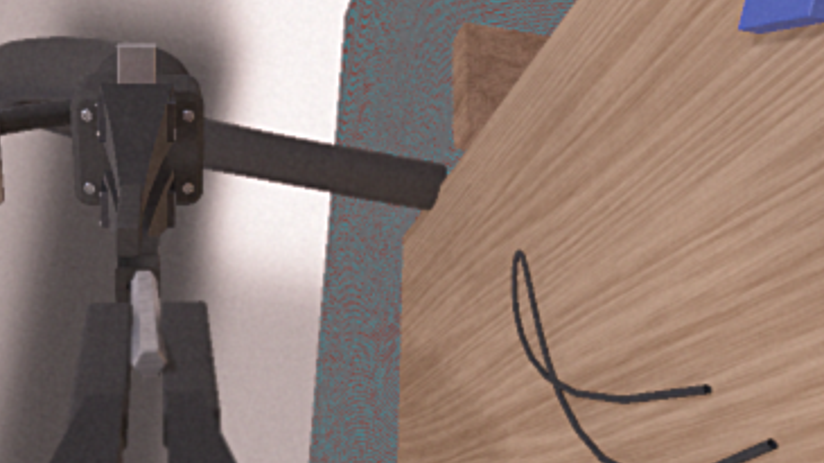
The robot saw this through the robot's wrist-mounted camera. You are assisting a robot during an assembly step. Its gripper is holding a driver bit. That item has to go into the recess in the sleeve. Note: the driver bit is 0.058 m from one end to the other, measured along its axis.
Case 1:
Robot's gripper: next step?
Swing the driver bit's rear end 12 deg away from the viewer, pivoting on its leading end. Move the driver bit 1.6 mm to the left and 12.8 mm away from the viewer. Then slide it straight in.
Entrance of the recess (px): (137, 286)
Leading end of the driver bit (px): (144, 280)
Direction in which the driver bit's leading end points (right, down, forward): [-0.13, -0.17, 0.98]
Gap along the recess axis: 22.2 mm
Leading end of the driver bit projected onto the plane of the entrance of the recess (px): (145, 245)
